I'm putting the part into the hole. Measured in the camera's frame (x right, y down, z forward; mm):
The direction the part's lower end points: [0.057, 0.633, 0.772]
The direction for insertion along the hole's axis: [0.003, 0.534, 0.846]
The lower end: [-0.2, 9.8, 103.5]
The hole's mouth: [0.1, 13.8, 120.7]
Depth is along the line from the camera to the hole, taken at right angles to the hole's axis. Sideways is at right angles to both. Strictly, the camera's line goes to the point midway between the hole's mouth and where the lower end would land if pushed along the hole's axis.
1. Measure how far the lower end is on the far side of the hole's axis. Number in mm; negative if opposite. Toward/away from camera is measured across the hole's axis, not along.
-6

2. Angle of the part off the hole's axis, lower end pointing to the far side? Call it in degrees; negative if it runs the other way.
-7

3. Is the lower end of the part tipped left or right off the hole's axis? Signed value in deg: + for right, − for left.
3
